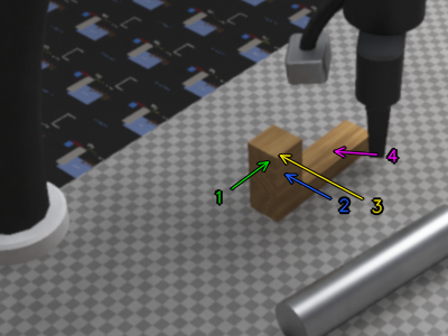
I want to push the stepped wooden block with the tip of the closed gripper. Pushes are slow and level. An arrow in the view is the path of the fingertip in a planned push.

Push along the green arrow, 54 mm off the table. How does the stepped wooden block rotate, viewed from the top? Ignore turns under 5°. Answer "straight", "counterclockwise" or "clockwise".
straight
